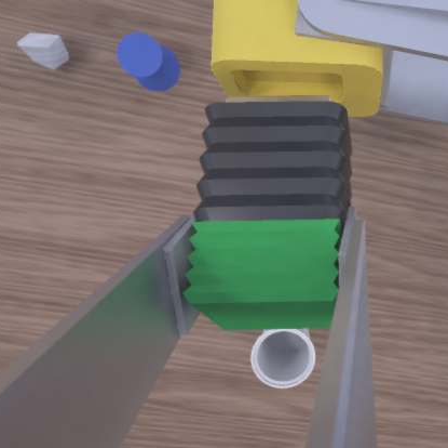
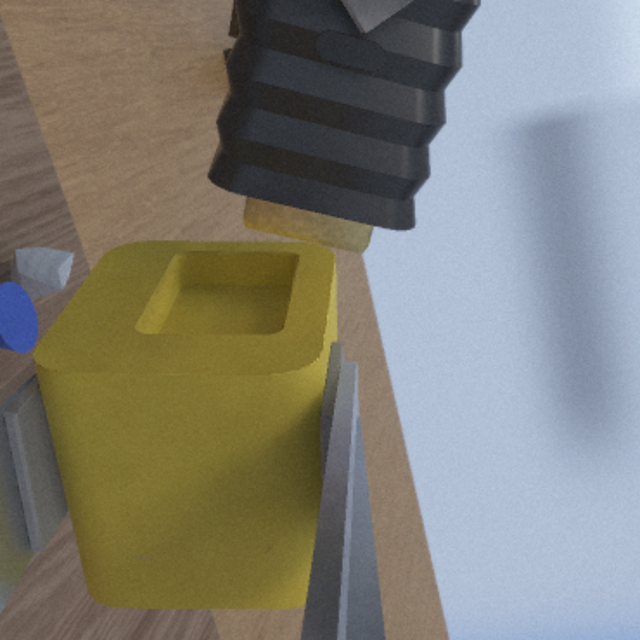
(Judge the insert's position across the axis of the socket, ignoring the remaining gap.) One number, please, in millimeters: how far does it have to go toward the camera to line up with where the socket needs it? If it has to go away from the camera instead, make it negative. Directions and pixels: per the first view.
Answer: -14 mm
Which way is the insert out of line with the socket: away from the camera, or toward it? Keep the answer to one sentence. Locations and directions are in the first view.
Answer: It is out of line toward the camera.
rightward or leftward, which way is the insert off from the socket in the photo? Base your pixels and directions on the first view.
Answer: leftward
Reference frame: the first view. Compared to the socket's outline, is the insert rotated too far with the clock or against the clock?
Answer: against
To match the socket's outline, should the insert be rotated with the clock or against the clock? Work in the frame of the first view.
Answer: with
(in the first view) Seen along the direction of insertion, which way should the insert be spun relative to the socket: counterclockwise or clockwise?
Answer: It should be spun clockwise.
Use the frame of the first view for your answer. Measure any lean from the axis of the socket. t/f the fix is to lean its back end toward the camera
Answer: false
